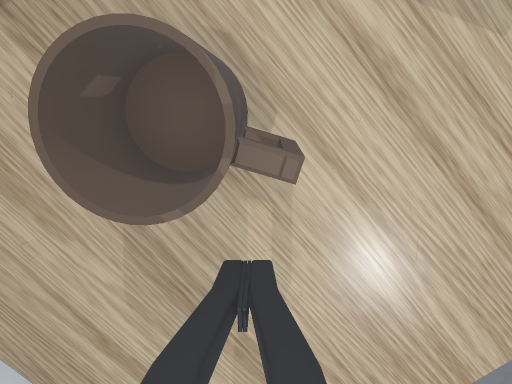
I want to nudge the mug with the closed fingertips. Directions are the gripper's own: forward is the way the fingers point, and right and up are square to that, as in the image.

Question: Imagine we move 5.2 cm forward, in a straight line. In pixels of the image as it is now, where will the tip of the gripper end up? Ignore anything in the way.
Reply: [252, 227]

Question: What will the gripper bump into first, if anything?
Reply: Nothing
